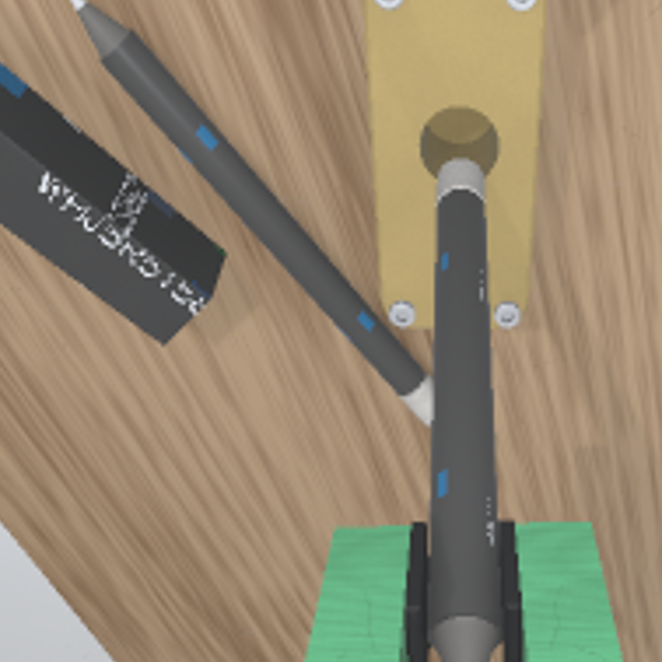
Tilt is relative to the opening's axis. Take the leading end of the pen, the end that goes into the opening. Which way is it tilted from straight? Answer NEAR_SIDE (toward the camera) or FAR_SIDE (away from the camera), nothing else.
NEAR_SIDE

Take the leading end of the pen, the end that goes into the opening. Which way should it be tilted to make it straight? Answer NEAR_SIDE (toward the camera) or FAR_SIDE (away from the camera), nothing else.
FAR_SIDE

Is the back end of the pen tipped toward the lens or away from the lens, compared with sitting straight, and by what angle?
Away from the lens, 4°

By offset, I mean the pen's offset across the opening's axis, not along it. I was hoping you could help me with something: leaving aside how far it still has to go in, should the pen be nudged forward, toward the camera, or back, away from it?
forward

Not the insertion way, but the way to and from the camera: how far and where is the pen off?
6 mm too far from the camera

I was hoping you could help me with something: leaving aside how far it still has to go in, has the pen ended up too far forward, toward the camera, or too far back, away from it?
back
